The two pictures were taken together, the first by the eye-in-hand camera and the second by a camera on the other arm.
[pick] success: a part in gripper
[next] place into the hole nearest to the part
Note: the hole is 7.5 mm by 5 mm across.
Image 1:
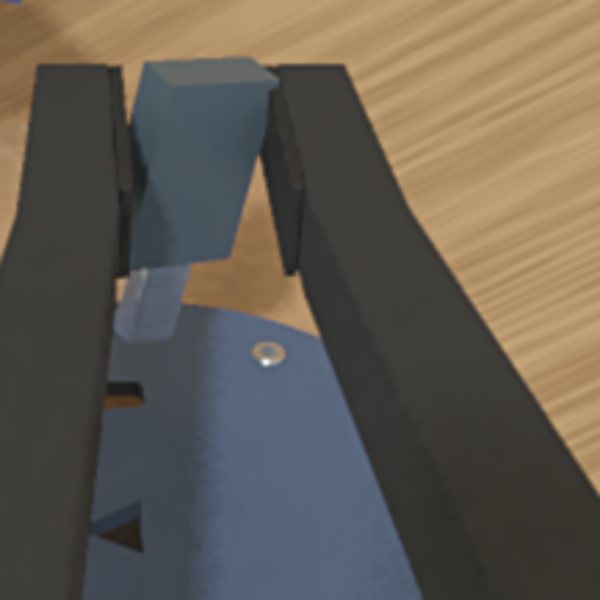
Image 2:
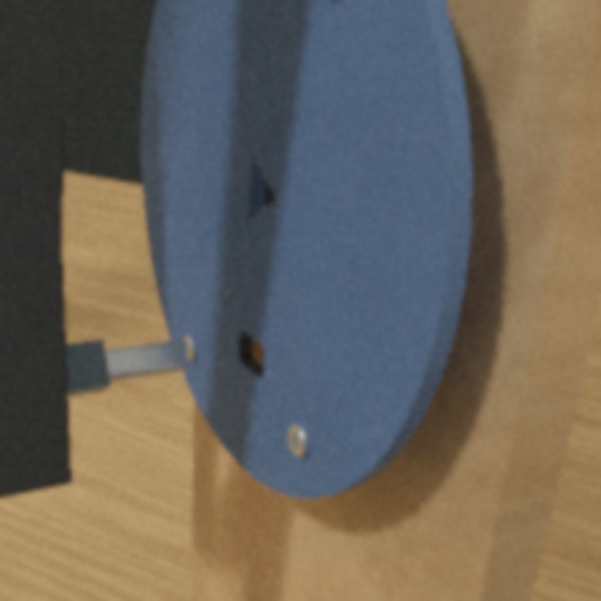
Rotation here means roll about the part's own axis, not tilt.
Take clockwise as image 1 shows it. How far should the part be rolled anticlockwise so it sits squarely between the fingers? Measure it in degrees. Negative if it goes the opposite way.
-28
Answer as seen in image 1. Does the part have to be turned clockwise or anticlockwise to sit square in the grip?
clockwise
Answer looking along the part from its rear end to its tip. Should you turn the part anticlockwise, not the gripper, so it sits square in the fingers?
no
